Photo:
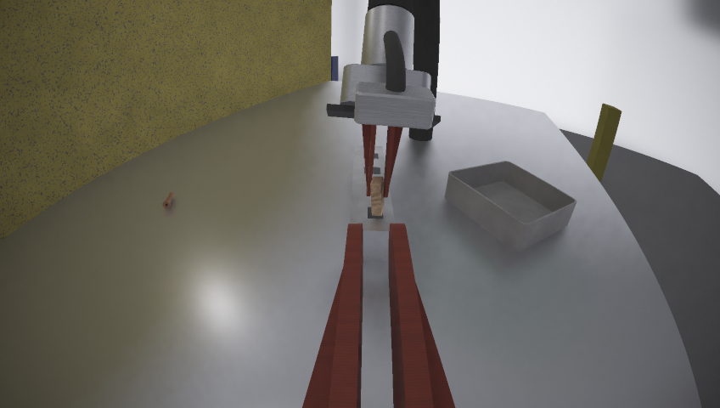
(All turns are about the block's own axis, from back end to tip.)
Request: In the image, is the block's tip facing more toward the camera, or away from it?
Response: Away

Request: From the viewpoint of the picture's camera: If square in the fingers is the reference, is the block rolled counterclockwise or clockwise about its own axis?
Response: Clockwise

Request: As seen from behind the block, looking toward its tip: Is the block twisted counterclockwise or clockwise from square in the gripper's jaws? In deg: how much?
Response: Clockwise, 12.2°

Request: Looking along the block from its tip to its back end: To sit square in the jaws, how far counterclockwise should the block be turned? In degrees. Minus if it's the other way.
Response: -12.2
